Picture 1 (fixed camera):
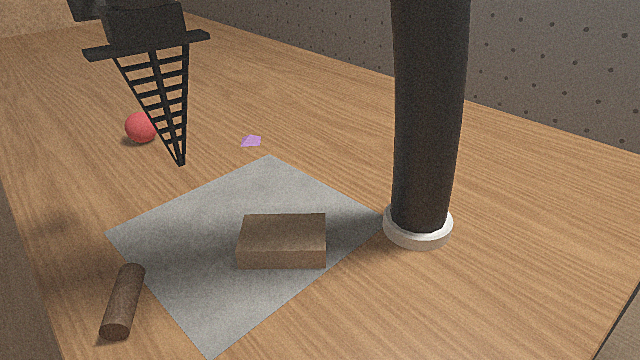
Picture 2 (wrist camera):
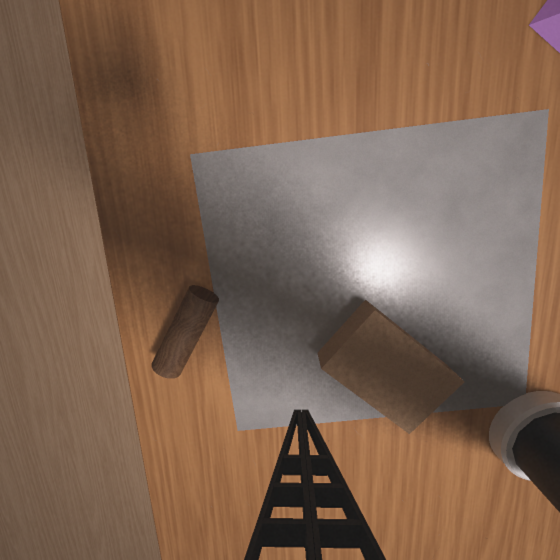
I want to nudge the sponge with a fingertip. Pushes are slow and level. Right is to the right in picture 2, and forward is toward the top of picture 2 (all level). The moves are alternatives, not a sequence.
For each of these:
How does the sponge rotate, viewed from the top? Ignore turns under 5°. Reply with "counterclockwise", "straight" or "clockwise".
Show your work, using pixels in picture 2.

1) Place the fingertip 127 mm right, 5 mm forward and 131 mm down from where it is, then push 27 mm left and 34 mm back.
Center of mass: (387, 366)
Path: (434, 313) to (401, 348)
Looking along the push, its line passes 1 mm left of the center of mass.
That leaves almost no lever to turn it.
Answer: straight

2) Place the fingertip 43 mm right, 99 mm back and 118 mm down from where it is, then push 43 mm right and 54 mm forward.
Center of mass: (387, 366)
Path: (337, 424) to (389, 371)
The line of the push goes through the center of mass.
That leaves almost no lever to turn it.
Answer: straight
